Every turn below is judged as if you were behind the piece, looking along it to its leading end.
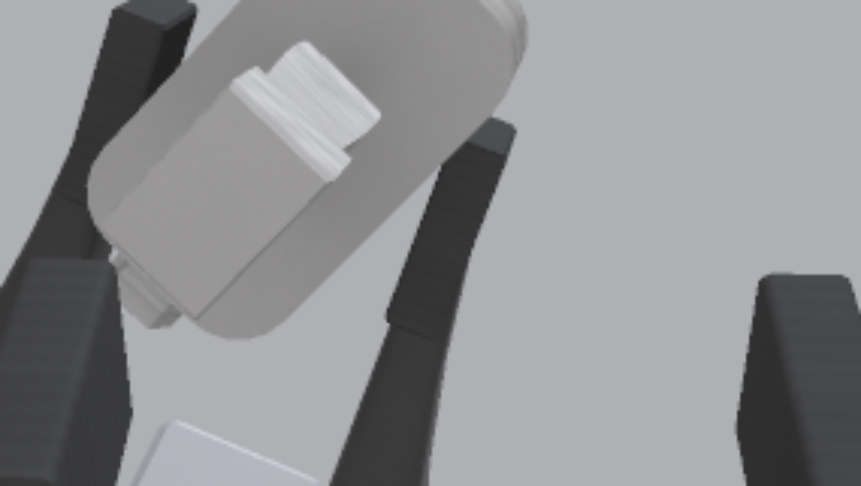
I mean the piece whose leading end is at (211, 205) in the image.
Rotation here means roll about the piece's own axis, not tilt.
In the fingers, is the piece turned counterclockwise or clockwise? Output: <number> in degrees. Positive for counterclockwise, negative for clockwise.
24
